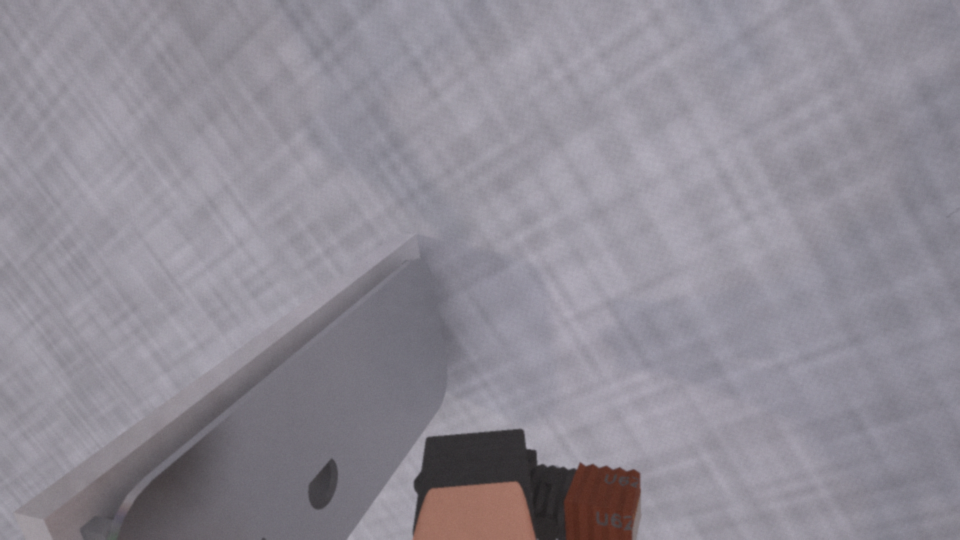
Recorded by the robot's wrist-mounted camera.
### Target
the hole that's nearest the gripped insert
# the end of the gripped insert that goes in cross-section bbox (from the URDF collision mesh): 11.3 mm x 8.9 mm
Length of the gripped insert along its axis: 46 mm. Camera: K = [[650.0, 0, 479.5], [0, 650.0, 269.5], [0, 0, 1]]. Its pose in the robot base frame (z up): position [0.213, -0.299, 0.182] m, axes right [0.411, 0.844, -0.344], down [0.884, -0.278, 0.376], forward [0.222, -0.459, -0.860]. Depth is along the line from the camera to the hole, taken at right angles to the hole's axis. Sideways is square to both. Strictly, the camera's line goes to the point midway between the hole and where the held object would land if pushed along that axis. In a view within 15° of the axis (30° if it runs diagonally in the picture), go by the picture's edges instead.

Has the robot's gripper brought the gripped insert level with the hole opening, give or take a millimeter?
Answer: no
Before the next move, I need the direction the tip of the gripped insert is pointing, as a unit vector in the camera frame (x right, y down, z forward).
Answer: [-0.93, -0.02, 0.36]
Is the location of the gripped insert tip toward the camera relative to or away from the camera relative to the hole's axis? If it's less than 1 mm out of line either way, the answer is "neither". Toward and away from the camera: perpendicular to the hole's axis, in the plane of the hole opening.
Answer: toward
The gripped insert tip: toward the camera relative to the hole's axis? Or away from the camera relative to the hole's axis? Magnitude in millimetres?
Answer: toward, 8.0 mm
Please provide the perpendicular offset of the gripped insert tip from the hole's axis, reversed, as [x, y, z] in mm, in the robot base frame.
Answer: [7.7, -2.6, -3.3]
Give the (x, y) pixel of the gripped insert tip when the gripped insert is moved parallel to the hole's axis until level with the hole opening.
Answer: (308, 463)
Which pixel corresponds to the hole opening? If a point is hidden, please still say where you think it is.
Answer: (323, 483)
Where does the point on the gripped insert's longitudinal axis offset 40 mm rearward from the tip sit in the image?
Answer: (606, 509)
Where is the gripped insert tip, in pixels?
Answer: (418, 480)
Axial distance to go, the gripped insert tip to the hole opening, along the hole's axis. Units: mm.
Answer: 28.2 mm
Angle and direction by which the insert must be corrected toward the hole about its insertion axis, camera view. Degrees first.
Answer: 6° counterclockwise
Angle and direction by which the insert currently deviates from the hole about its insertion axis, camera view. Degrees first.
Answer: 6° clockwise
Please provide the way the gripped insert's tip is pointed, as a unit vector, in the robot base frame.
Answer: [-0.32, -0.95, 0.00]
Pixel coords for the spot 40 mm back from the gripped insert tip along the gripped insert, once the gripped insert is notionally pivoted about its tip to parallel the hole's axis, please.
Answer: (606, 509)
